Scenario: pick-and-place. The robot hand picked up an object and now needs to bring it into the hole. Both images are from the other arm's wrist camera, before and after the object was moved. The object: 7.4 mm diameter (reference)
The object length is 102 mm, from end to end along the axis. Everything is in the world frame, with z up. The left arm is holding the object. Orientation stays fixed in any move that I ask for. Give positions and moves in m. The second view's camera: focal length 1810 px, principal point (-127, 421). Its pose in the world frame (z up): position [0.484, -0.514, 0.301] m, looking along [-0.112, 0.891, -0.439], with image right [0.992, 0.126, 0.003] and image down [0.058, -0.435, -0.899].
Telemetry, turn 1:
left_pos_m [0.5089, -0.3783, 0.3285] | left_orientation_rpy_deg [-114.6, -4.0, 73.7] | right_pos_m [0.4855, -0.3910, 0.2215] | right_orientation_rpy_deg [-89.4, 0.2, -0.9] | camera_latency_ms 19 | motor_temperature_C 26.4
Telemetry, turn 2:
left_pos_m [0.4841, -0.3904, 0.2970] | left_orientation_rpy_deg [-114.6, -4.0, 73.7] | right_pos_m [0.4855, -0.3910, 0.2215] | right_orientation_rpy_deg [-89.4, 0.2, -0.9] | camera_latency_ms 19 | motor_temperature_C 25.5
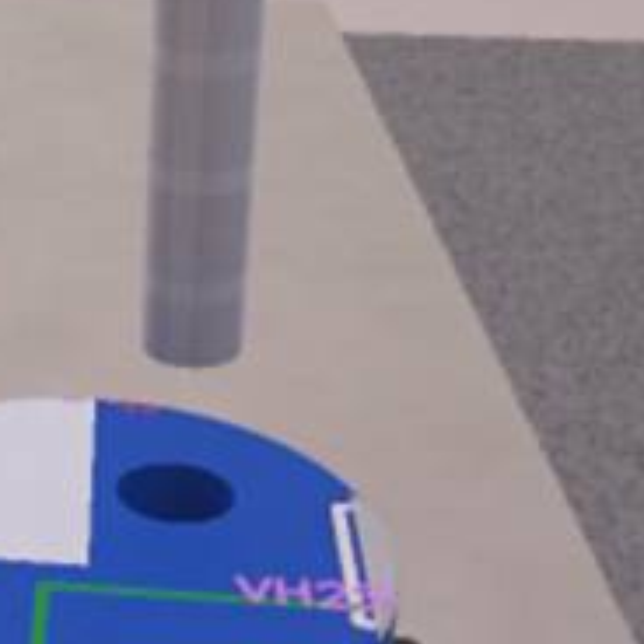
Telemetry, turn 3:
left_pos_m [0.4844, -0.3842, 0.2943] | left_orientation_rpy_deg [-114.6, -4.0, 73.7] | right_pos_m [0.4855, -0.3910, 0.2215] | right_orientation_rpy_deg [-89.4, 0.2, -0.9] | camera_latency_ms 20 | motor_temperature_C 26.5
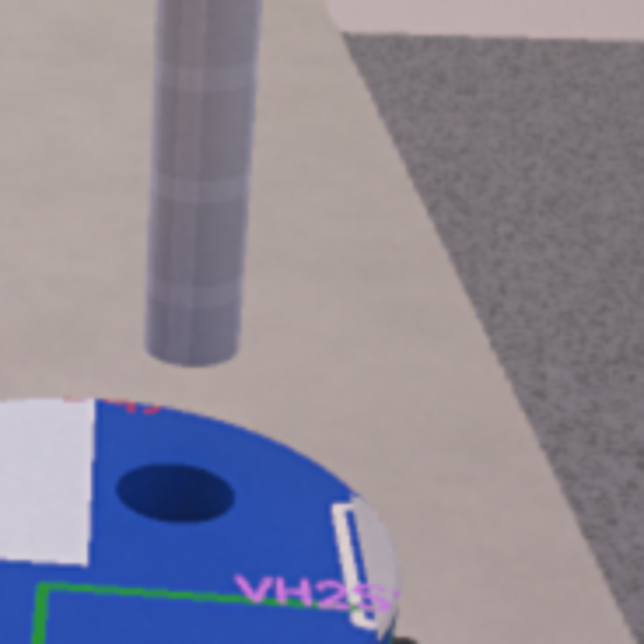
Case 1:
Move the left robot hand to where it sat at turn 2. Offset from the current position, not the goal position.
[-0.0003, -0.0062, 0.0027]
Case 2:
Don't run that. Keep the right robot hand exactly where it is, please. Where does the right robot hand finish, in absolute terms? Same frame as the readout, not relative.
[0.4855, -0.3910, 0.2215]
